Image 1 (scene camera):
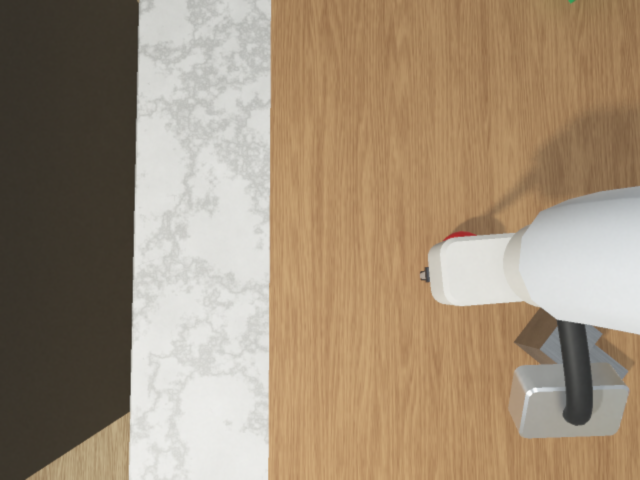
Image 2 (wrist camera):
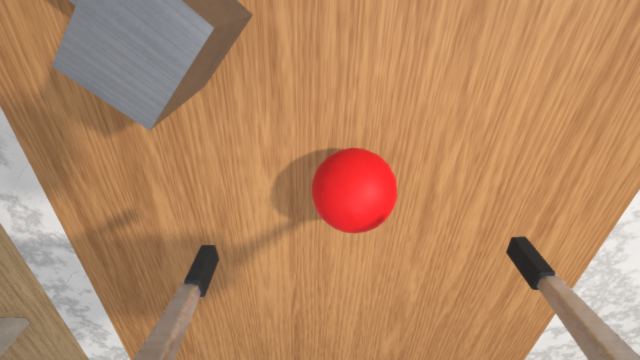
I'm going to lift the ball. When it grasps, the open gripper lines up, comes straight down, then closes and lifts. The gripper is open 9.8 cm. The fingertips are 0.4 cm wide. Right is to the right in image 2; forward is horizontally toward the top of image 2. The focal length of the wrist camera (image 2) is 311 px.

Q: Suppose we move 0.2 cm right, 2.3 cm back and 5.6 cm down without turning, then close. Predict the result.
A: It's held firmly, and lifts cleanly.

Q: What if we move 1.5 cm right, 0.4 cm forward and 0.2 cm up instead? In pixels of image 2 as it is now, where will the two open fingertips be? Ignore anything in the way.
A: [259, 247] and [562, 240]

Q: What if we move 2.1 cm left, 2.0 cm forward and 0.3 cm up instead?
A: [134, 208] and [462, 198]

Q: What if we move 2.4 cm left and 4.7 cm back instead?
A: [178, 332] and [412, 328]

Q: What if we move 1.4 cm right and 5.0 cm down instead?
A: [275, 177] and [482, 170]

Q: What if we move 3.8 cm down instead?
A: [242, 191] and [464, 184]

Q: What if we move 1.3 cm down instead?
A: [227, 227] and [490, 220]
